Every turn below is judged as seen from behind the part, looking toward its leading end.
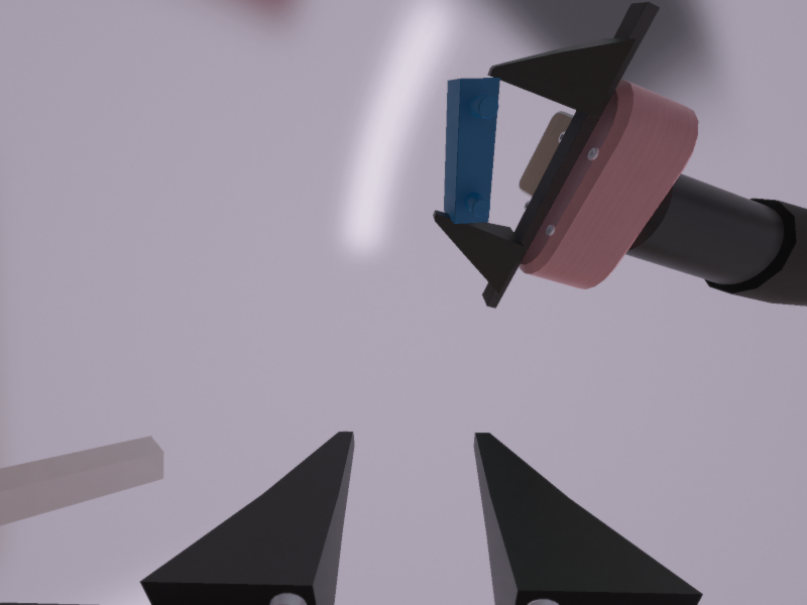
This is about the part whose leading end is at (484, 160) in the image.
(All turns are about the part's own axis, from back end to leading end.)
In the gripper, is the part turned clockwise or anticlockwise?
clockwise
